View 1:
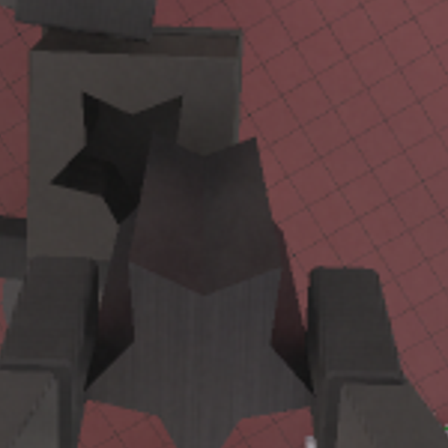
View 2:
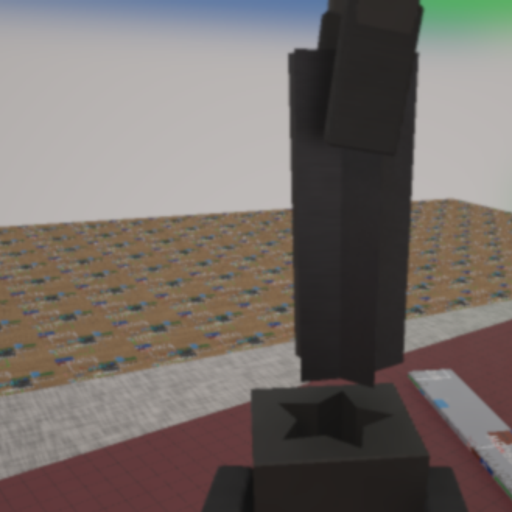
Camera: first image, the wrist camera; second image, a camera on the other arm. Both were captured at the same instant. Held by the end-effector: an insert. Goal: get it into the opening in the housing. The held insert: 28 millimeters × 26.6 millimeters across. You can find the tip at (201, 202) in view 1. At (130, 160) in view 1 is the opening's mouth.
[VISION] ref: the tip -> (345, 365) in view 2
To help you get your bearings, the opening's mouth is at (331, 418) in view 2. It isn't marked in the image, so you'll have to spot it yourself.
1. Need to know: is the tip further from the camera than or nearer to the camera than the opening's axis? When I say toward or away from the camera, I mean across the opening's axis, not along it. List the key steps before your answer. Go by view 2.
View 2: tip at (345, 365), opening at (331, 418)
View 1: tip at (201, 202), opening at (130, 160)
Let g be the gap along the axis, d the offset away from view 2's camera, and s the offset to the right in view 2
s ≈ 3.0 mm
In view 2 it looks 13.0 mm out along the axis: 0.88 g + 0.48 d - 0.01 s = 13.0
In view 1 it looks 13.6 mm across the axis (right is positive): 0.99 d + 0.1 s = 13.6
Solving: g = 7.5 mm, d = 13.4 mm
So: further

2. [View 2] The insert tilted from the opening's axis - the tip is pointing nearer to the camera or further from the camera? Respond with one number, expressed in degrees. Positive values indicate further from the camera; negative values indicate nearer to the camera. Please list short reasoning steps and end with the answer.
If it were straight, the insert would be seen about 66° from end-on
It's seen about 67° from end-on
Its rear end leans 67 - 66 = 1° further from the camera, so its tip points nearer to the camera
So: -1

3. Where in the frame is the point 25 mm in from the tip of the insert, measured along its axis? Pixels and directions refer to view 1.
(201, 246)

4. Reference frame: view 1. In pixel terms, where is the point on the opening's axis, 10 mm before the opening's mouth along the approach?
(126, 175)

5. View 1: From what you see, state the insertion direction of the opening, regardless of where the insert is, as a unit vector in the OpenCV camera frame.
[0.01, -0.18, 0.98]

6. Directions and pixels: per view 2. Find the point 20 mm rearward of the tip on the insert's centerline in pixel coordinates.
(346, 287)

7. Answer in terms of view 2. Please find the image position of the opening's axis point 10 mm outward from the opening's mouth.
(332, 379)

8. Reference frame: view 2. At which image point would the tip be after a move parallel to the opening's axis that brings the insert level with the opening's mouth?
(344, 393)

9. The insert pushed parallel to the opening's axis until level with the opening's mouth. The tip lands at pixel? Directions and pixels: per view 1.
(202, 191)
